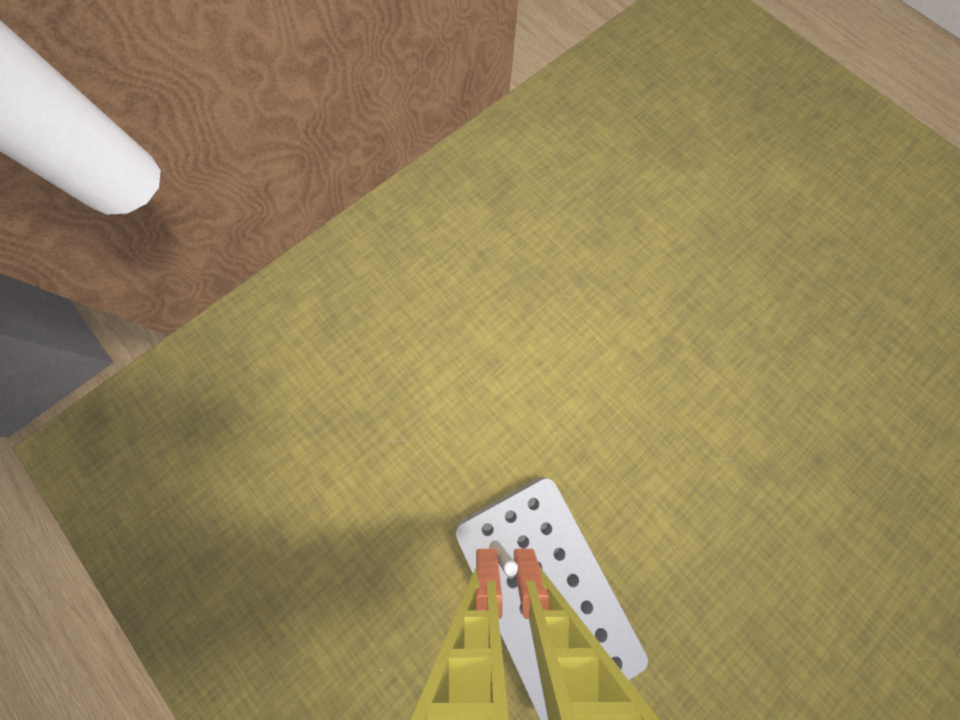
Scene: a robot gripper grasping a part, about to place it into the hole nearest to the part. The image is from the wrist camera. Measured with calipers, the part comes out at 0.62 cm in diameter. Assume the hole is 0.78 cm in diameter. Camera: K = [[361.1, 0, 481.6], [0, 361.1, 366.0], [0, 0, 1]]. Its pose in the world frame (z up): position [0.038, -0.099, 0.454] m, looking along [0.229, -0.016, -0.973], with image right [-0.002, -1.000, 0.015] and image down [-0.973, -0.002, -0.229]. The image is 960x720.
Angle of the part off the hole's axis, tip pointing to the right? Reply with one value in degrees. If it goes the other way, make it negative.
-7.4
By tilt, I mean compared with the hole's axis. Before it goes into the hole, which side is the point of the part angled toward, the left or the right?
It's angled toward the left.
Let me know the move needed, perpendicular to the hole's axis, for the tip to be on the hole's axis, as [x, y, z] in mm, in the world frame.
[0.9, 2.6, 0.0]
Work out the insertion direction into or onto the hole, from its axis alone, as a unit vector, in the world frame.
[0.00, 0.00, -1.00]
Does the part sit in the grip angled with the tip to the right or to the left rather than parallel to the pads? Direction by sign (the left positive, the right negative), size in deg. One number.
+7.4
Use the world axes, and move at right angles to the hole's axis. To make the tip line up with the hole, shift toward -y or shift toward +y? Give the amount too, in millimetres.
+y, 2.6 mm
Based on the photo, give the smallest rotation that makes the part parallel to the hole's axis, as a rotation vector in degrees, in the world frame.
[-7, 0, 0]
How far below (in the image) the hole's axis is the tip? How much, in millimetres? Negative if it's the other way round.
+0.9
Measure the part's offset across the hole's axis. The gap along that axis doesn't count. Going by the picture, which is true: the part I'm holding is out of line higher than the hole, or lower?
lower
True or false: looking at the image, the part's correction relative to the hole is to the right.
False
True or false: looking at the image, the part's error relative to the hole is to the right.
True
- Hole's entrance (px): (487, 529)
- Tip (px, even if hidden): (494, 546)
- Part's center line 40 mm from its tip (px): (511, 569)
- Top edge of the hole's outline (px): (487, 523)
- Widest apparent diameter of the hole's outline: 13 px
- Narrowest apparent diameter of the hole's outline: 12 px
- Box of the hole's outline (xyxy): [481, 523, 493, 536]
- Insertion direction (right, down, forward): [-0.02, 0.23, 0.97]
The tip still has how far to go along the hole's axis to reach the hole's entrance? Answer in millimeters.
Unclear from nearly end-on: probably 19 to 45 mm. A side view would help.
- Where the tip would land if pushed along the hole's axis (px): (491, 531)
